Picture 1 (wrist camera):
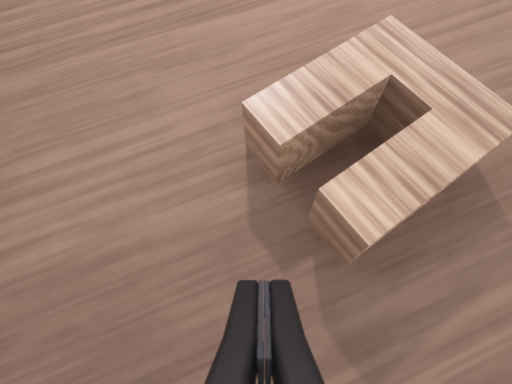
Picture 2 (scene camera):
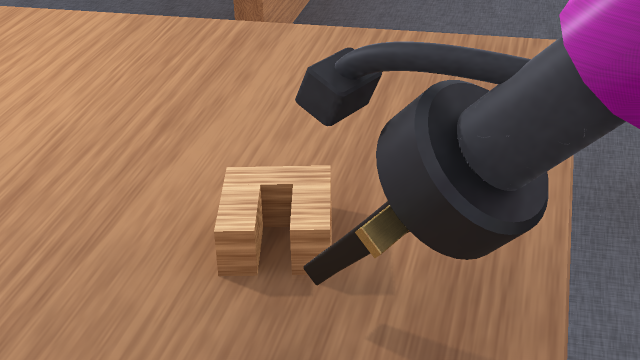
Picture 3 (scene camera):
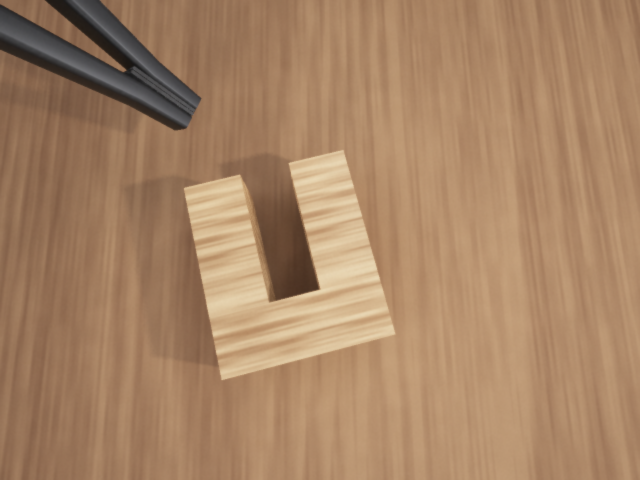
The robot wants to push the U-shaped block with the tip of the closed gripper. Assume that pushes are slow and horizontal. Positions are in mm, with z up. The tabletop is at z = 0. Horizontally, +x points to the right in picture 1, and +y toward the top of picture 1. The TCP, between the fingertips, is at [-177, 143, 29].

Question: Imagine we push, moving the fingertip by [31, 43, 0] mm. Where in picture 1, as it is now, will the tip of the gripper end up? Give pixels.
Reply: [346, 174]

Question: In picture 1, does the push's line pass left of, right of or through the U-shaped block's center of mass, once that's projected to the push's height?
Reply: Through it

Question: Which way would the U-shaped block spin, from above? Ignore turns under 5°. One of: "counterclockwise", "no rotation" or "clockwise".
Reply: no rotation
